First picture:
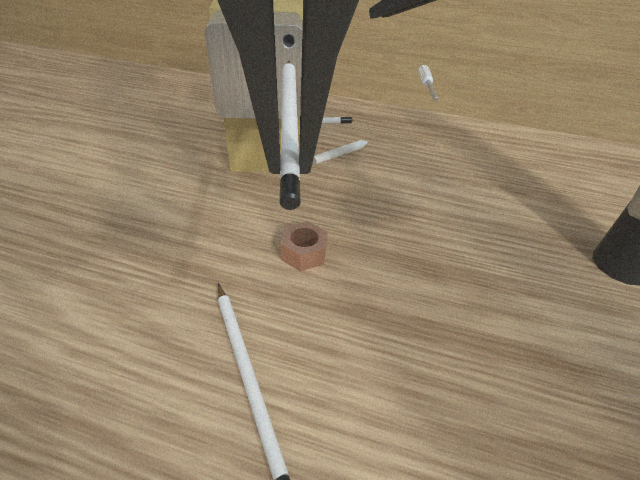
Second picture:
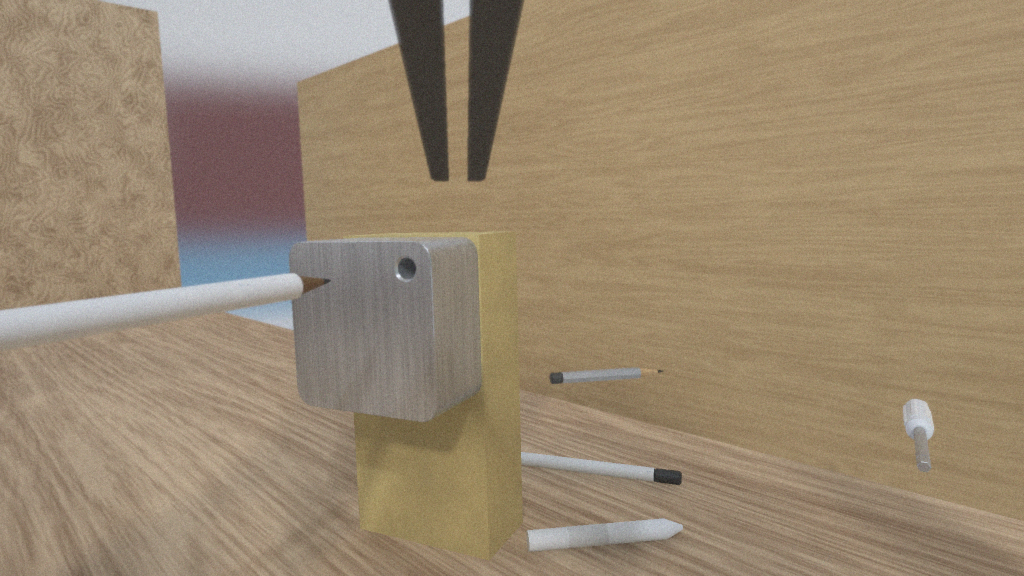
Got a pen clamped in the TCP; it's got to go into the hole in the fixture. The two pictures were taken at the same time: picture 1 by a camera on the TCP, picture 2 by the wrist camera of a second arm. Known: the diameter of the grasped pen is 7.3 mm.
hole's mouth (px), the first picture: (288, 41)
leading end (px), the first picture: (288, 61)
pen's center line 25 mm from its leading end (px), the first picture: (289, 76)
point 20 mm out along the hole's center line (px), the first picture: (288, 50)
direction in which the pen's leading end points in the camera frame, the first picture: [-0.06, -0.68, 0.73]
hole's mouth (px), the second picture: (405, 268)
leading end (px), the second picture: (329, 280)
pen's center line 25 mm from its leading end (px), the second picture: (264, 290)
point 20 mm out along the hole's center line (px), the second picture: (370, 274)
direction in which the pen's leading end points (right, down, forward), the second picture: [0.43, -0.11, 0.89]
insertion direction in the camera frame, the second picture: [0.43, -0.11, 0.89]
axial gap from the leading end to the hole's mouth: 39.1 mm
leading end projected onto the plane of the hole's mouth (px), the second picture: (405, 268)
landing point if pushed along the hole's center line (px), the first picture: (288, 41)
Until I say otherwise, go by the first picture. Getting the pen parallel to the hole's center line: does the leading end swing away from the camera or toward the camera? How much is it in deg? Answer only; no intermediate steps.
0°
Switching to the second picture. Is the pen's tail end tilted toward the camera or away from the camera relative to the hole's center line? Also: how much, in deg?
0°
